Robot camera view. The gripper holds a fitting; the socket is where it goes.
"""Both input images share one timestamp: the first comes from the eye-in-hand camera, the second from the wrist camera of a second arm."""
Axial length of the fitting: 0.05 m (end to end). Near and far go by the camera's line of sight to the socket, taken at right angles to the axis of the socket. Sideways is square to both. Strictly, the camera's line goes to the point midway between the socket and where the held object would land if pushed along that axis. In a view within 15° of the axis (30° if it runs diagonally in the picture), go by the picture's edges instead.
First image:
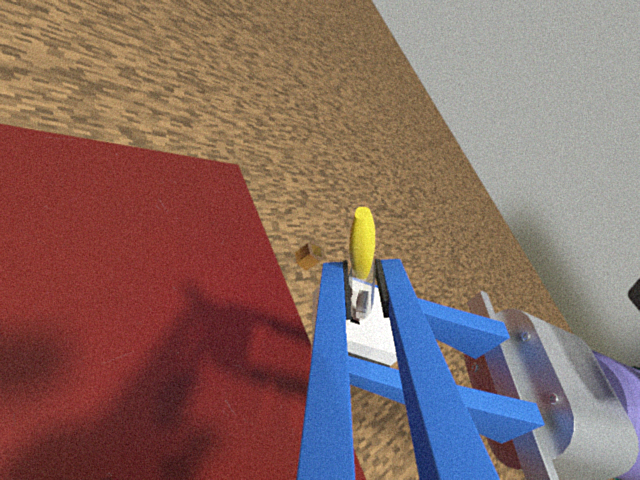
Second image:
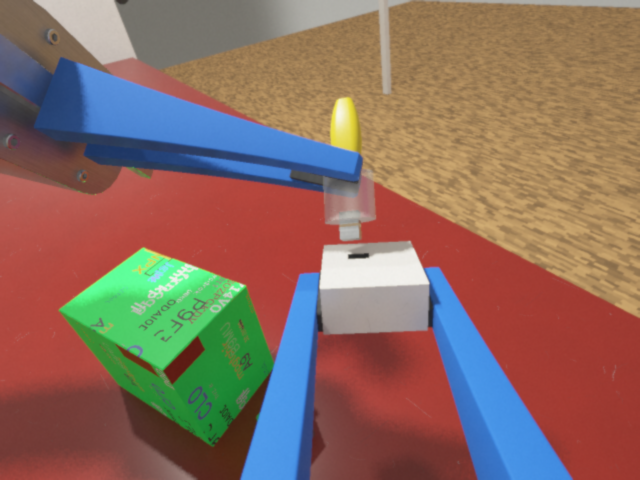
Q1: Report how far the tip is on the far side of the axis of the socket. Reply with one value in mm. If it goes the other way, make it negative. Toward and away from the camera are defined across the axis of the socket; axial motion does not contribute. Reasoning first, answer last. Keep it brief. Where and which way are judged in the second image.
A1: The second image: tip at [350, 239], socket at [358, 256]
The first image: tip at [362, 312], socket at [354, 315]
Let g be the gap along the axis, d the offset away from the second image's camera, and s the offset to the right in the second image
s ≈ -2.3 mm
In the second image it looks 5.7 mm out along the axis: 0.91 g + 0.41 d = 5.7
In the first image it looks 1.2 mm across the axis (right is positive): -0.81 d - 0.59 s = 1.2
Solving: g = 6.2 mm, d = 0.2 mm
So: 0.2
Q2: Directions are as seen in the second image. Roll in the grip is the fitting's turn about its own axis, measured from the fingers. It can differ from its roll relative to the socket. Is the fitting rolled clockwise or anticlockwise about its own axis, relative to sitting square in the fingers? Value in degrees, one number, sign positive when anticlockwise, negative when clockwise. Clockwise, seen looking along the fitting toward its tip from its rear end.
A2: -14
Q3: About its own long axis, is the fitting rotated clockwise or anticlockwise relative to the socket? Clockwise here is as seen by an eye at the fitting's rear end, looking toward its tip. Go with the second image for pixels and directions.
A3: Clockwise
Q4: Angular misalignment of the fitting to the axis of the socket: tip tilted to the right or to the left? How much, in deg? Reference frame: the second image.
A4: 0°
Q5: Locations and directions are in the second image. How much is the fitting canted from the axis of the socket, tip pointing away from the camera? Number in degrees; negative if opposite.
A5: -31
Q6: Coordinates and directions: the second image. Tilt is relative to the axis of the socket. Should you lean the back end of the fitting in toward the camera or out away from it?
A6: toward
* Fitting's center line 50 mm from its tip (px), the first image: [362, 213]
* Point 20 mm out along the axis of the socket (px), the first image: [381, 287]
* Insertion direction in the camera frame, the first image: [-0.47, 0.65, 0.60]
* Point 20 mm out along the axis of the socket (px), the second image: [356, 199]
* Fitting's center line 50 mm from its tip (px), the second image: [344, 101]
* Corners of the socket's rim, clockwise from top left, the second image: [347, 254], [368, 253], [369, 258], [347, 259]
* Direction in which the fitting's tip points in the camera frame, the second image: [0.04, 0.99, -0.16]
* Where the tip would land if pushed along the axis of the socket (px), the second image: [351, 256]
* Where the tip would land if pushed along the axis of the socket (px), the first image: [354, 320]
